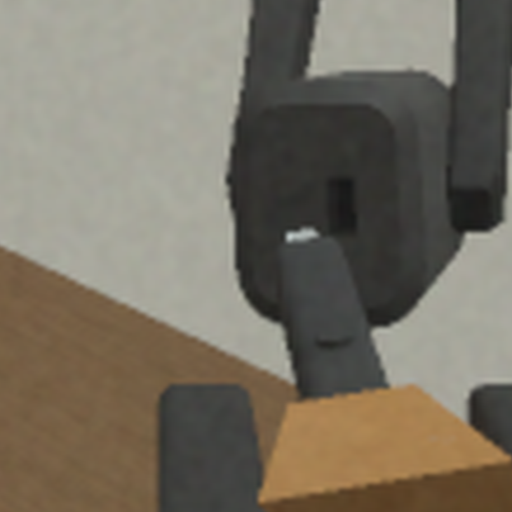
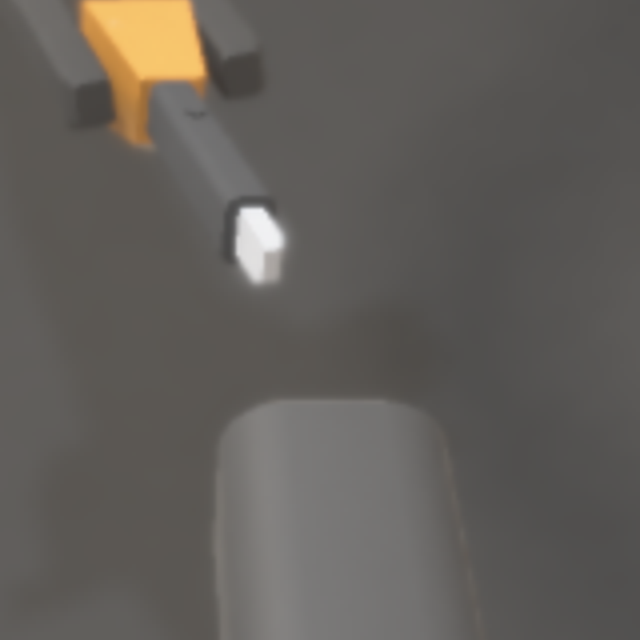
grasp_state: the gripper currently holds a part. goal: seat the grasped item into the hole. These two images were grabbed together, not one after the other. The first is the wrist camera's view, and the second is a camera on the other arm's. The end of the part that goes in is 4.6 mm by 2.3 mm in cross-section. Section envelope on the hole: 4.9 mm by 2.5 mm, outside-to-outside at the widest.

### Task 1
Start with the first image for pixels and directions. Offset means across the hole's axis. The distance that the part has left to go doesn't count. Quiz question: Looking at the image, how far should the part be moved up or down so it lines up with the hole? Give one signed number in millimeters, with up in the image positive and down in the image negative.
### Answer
+1 mm
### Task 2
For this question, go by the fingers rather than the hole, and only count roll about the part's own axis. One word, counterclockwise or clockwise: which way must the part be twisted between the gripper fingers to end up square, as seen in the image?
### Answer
clockwise
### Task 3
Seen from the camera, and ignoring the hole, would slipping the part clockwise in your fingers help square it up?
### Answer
Yes
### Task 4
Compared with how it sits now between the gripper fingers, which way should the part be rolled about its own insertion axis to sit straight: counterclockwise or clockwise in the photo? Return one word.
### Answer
clockwise
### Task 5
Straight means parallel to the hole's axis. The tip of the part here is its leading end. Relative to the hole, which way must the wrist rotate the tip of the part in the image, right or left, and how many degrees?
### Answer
Right, 15 degrees
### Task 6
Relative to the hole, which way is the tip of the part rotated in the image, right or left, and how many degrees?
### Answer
Left, 15 degrees
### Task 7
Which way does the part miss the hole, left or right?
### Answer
right
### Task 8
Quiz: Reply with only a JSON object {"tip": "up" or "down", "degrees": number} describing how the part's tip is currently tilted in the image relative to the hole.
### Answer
{"tip": "up", "degrees": 13}
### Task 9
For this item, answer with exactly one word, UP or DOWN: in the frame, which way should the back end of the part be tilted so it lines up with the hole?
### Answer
UP
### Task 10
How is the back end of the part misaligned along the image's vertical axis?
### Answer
Tilted down
